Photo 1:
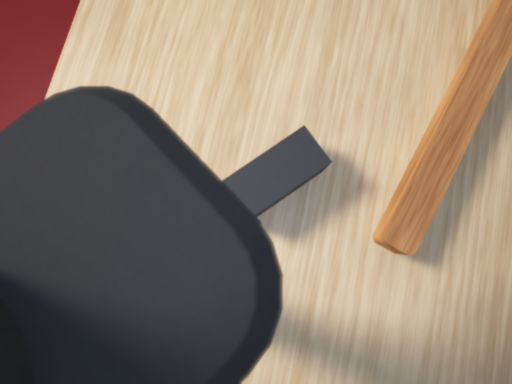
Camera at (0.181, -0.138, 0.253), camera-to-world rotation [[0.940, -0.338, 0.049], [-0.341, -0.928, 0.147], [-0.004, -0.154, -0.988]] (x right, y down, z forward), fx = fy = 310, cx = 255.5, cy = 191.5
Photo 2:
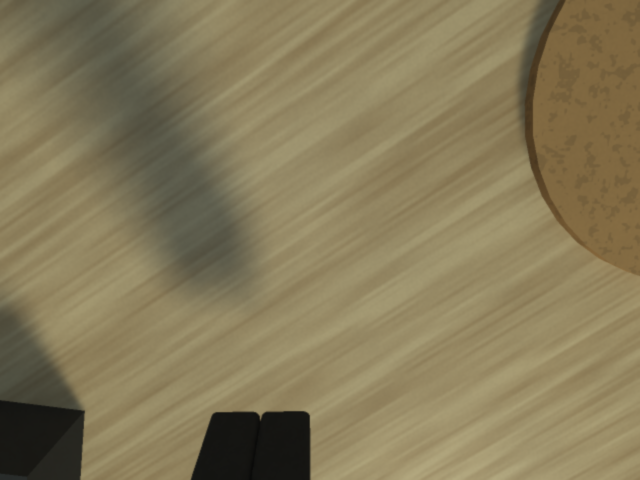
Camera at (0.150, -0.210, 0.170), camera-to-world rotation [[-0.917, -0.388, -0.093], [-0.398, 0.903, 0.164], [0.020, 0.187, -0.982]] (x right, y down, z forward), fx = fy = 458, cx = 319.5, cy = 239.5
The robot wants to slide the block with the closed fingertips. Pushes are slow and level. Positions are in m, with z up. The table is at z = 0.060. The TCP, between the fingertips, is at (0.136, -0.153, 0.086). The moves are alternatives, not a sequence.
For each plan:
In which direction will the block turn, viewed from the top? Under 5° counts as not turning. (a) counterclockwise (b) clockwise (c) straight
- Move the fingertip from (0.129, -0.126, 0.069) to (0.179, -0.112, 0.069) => c
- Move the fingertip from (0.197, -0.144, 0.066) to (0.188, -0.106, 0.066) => b
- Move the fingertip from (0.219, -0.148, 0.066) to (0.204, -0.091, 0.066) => a
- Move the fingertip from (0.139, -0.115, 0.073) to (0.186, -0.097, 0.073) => b
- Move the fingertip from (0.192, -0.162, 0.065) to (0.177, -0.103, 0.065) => b
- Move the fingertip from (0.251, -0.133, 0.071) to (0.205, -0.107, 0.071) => a
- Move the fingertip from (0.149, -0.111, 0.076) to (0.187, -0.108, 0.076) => c
